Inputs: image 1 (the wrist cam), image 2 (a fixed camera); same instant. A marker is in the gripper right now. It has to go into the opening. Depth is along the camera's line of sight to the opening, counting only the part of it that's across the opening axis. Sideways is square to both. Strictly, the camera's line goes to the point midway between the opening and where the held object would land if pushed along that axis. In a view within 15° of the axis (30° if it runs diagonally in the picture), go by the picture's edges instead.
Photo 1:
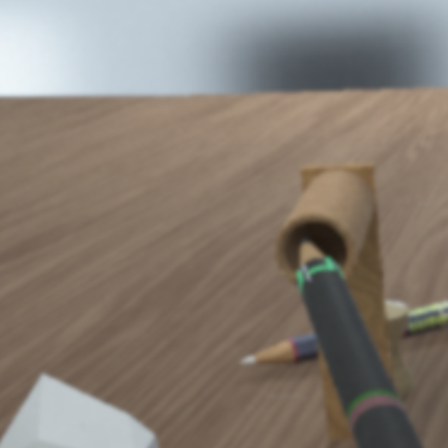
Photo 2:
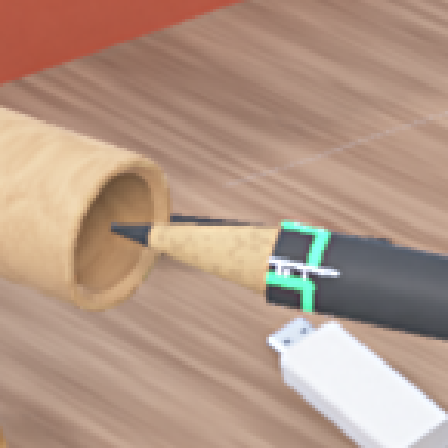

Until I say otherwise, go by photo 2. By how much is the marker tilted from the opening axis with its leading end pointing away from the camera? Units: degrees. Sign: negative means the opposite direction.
-19
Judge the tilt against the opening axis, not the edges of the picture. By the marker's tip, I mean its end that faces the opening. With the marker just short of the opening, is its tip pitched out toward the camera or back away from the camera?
Out toward the camera
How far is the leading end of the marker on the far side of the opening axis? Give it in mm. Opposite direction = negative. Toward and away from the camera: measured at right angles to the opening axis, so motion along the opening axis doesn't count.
-5
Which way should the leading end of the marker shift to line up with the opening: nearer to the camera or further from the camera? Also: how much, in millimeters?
Further, 5 mm
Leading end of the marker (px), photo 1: (303, 239)
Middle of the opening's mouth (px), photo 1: (315, 253)
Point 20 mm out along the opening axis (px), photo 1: (303, 276)
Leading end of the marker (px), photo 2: (111, 227)
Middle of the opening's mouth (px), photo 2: (121, 235)
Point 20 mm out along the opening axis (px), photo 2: (244, 279)
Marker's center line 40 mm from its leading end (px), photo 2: (406, 289)
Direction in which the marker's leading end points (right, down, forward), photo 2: [-0.98, -0.21, -0.04]
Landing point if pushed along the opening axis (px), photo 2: (103, 224)
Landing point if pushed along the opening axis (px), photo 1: (304, 238)
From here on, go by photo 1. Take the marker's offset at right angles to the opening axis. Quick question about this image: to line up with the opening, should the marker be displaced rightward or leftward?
It should be displaced rightward.
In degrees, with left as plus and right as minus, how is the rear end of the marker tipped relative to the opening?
-20°
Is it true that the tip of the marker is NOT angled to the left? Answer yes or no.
no
